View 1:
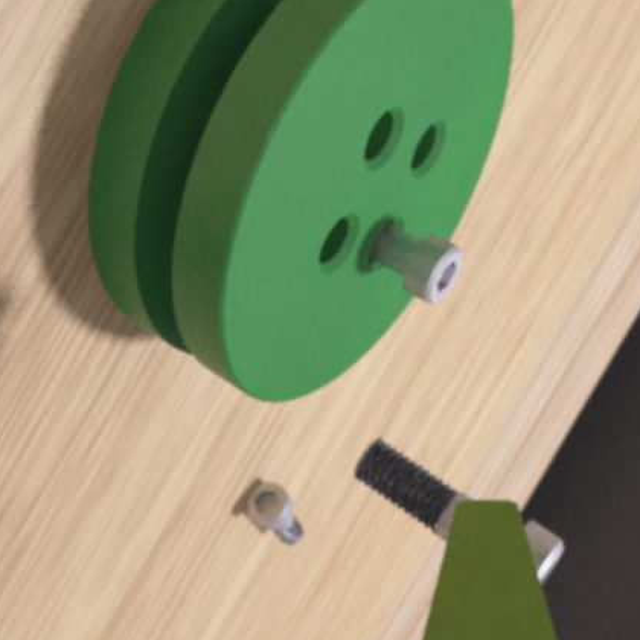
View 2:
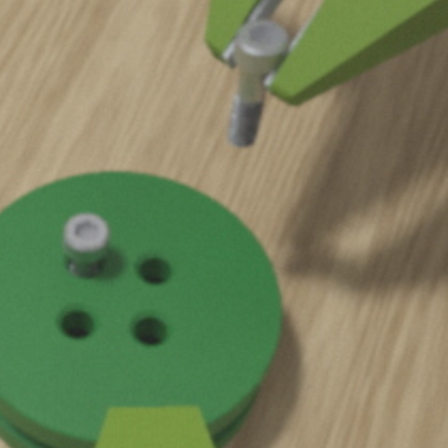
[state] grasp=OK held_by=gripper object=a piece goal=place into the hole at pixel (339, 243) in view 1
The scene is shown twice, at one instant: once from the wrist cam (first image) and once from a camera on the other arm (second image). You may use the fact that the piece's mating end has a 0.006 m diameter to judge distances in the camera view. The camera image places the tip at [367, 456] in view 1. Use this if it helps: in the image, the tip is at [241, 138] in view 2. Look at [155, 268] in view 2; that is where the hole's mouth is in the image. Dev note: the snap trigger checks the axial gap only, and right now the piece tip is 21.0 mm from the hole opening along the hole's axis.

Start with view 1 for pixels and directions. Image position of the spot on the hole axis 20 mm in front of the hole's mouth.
[464, 313]
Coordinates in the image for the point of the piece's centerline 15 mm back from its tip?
[471, 528]
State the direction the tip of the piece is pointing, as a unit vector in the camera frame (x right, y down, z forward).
[-0.80, -0.51, 0.31]
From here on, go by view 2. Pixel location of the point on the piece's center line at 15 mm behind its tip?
[253, 78]
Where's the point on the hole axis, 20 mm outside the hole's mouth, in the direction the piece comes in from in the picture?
[166, 207]
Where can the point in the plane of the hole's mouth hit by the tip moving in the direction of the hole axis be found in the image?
[224, 205]
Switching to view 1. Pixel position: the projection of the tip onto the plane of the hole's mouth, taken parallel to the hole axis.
[233, 371]
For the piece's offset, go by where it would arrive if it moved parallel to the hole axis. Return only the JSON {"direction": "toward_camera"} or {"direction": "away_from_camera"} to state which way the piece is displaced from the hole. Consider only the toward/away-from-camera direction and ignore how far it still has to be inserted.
{"direction": "toward_camera"}
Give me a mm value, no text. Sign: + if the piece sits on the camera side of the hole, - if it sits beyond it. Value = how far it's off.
7.8
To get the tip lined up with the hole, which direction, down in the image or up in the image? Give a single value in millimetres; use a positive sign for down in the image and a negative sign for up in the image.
-21.3
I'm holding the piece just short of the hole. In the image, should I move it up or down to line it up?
up
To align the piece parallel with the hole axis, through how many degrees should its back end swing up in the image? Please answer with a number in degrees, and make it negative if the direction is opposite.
+2
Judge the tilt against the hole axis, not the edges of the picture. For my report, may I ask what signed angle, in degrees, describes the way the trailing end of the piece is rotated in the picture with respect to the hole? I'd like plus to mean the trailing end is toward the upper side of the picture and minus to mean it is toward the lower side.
-2°
